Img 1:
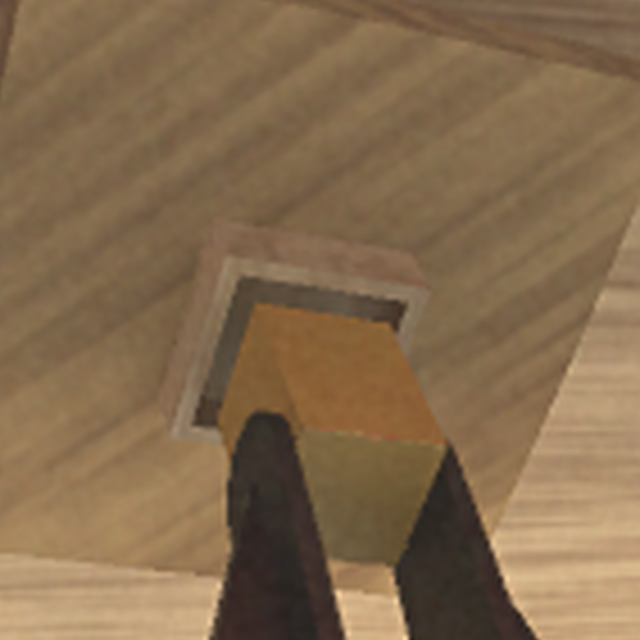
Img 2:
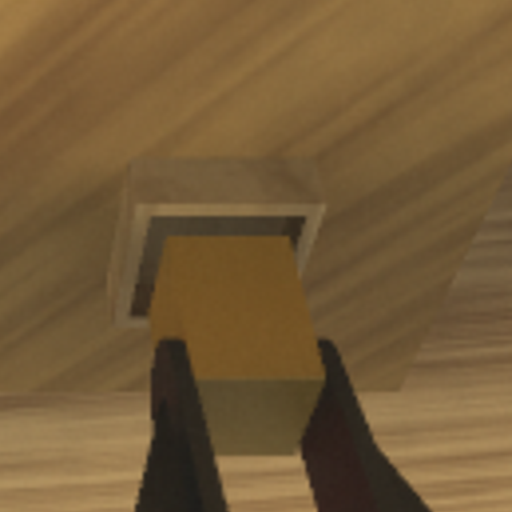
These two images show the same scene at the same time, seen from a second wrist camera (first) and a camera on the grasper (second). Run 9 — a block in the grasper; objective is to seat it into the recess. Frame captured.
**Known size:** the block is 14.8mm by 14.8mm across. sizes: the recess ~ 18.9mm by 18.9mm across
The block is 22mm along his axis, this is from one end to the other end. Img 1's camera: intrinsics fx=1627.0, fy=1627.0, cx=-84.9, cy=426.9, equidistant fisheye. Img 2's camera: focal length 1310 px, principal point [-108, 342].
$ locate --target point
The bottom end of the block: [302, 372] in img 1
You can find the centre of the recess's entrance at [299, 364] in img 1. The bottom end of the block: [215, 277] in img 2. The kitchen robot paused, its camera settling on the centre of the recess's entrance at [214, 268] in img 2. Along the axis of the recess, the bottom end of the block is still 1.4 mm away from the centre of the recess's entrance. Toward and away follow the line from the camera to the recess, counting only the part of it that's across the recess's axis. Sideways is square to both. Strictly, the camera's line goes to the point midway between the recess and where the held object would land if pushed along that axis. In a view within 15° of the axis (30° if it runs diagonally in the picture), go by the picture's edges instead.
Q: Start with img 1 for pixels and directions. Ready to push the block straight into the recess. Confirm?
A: Yes. It's lined up and straight, so guide it straight in.
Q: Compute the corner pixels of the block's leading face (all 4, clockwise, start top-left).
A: [255, 302], [388, 323], [345, 438], [216, 421]
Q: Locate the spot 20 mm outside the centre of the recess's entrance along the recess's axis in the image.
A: [343, 480]
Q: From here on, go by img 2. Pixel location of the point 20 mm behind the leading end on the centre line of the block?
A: [243, 407]
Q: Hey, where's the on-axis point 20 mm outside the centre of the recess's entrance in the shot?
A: [241, 396]
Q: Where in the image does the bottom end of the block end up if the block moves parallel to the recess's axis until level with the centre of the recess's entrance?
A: [214, 268]
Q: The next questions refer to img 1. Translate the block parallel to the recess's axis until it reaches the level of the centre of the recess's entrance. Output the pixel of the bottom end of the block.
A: [299, 364]
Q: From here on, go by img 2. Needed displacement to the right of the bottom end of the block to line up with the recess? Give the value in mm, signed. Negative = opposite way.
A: 0.0
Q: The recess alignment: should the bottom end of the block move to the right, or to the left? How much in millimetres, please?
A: 0.0 mm
